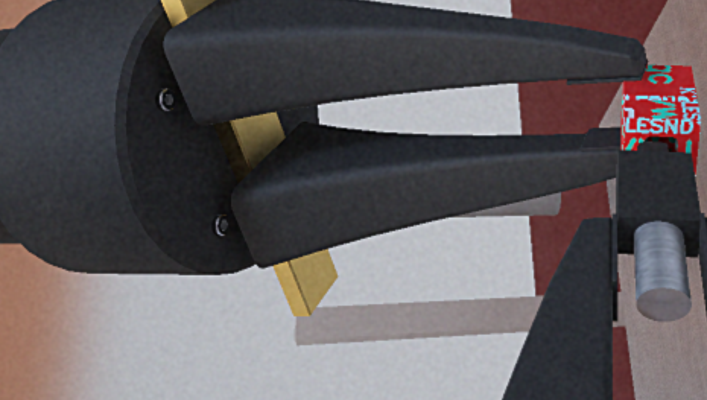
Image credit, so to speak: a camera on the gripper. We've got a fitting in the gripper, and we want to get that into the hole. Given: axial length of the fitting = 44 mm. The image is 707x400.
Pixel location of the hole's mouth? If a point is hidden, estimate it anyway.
(660, 150)
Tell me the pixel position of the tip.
(651, 151)
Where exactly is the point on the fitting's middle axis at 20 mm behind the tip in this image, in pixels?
(656, 211)
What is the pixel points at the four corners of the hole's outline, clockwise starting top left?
(644, 136), (678, 137), (676, 165), (643, 164)
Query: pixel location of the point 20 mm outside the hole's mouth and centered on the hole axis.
(666, 213)
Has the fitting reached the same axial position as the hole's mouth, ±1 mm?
yes
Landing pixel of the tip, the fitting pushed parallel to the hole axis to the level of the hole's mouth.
(651, 151)
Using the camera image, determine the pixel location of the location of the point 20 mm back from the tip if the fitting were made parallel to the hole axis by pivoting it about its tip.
(656, 214)
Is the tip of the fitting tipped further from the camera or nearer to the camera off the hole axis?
further
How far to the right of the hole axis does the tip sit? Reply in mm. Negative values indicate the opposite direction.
-1.7
